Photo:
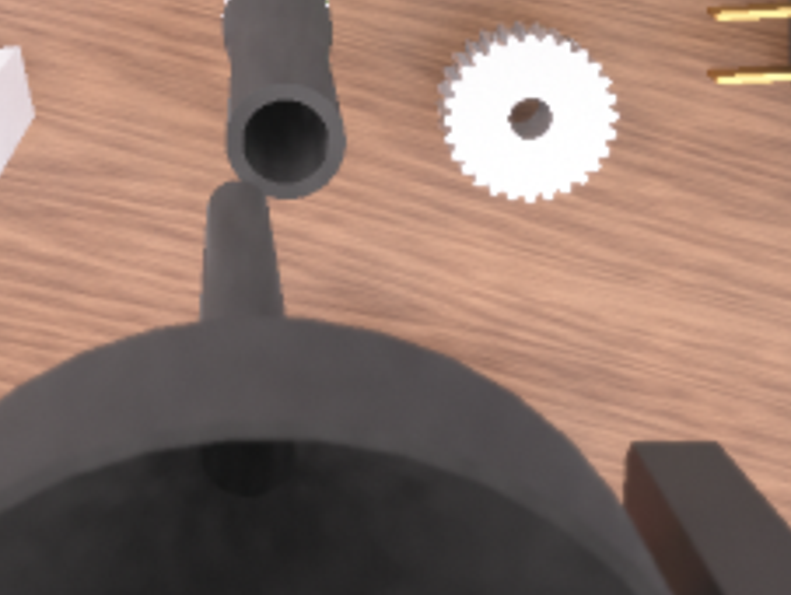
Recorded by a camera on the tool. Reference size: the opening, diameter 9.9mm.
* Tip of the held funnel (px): (237, 209)
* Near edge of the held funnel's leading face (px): (237, 180)
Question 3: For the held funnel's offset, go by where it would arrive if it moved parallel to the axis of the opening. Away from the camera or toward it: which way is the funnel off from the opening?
away
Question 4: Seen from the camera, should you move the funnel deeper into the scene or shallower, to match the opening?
Shallower
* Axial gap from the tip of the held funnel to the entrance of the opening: 10.1 mm
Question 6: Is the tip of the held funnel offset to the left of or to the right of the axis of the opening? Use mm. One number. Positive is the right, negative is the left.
-5.3
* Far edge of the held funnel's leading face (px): (238, 239)
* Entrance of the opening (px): (285, 142)
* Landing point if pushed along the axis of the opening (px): (239, 178)
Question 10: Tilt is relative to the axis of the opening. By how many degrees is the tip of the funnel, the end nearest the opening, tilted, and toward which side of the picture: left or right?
1.7° to the left
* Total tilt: 1.8 degrees
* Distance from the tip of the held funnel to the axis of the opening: 6.9 mm
